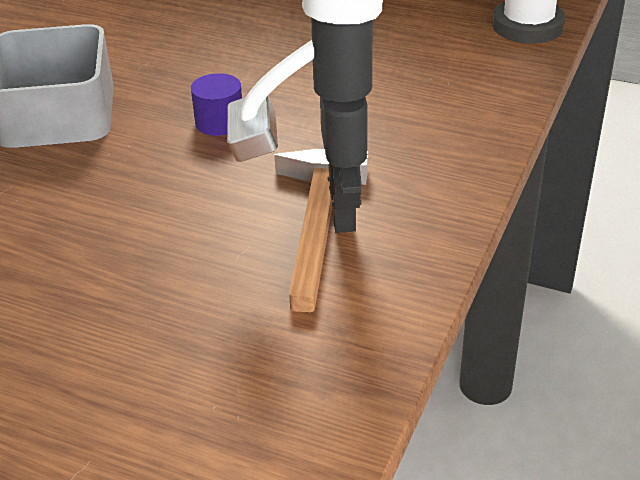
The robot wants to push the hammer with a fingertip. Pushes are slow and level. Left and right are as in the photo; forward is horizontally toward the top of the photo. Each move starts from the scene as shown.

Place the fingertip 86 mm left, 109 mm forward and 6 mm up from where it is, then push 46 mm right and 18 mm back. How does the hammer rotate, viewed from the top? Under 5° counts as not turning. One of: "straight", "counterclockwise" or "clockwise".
counterclockwise

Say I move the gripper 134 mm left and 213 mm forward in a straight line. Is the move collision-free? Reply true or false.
false

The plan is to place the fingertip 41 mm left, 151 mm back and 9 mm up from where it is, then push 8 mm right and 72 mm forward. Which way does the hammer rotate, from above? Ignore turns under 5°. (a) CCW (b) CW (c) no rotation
c

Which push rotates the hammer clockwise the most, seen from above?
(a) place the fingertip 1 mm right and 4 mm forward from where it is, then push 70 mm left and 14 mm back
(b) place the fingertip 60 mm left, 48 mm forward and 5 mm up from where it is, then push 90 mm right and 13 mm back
(a)

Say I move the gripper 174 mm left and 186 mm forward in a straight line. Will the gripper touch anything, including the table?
Yes.

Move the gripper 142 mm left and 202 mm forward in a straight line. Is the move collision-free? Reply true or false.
false
